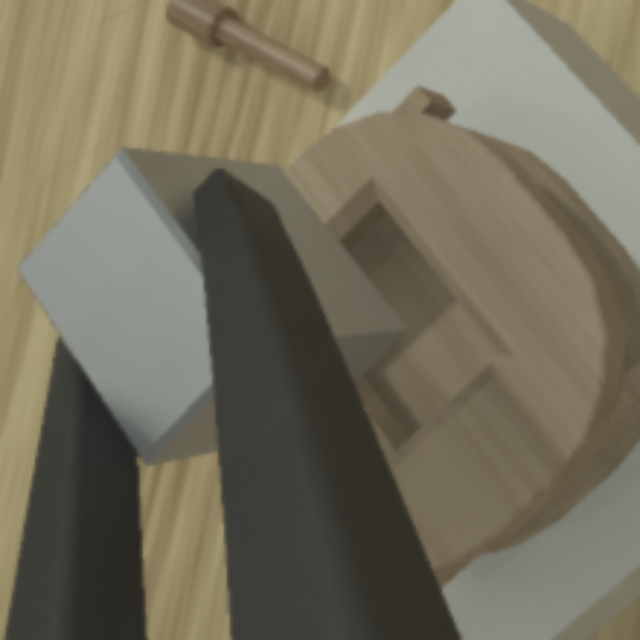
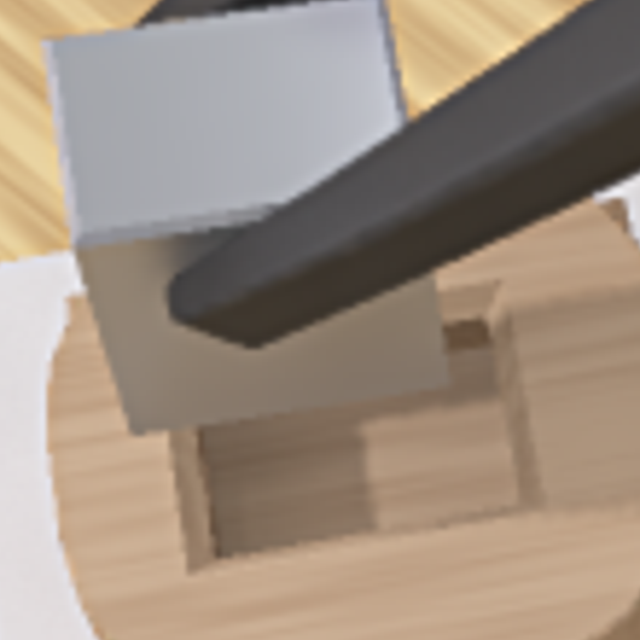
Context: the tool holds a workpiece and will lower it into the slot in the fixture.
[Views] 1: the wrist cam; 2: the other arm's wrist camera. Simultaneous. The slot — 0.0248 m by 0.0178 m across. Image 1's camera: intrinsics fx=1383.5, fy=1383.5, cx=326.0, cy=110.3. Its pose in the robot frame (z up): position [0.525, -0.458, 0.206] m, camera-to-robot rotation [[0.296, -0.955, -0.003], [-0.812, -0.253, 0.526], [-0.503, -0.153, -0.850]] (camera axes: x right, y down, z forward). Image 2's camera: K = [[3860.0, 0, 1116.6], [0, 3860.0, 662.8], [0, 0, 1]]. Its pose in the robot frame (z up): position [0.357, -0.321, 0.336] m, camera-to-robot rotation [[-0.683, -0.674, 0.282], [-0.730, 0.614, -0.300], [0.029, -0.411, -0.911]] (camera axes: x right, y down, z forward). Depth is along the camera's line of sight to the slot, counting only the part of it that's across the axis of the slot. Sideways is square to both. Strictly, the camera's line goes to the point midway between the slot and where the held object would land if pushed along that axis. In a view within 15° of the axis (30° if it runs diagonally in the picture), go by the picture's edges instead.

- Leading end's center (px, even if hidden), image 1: [294, 296]
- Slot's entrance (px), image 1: [379, 322]
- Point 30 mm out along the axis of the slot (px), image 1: [242, 316]
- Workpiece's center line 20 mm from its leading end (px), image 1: [191, 301]
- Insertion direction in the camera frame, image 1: [0.50, 0.15, 0.85]
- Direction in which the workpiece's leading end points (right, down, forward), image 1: [0.49, 0.09, 0.87]
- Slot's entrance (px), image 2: [348, 425]
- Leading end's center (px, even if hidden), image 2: [277, 318]
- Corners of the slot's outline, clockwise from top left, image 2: [182, 358], [483, 304], [517, 492], [210, 549]
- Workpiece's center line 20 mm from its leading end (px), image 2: [247, 185]
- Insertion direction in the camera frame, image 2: [-0.03, 0.41, 0.91]
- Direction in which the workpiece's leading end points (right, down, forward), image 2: [-0.09, 0.40, 0.91]
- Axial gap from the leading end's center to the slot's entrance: 18 mm
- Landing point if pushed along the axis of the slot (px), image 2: [314, 425]
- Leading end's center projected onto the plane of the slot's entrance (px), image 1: [370, 302]
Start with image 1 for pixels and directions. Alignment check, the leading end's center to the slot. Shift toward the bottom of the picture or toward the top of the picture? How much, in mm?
Down, 2 mm
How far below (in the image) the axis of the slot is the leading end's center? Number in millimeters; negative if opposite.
-2
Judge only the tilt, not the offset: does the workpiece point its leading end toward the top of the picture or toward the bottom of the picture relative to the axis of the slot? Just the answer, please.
Up
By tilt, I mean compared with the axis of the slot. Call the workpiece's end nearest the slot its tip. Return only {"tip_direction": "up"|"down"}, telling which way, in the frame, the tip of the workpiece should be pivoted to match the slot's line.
{"tip_direction": "down"}
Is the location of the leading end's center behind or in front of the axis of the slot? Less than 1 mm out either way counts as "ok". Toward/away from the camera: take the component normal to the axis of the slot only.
Behind
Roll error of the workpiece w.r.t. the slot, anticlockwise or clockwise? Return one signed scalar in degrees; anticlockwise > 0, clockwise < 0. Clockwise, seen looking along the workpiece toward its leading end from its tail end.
0
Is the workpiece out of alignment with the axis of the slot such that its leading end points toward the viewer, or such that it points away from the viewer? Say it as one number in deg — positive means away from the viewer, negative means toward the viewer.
1
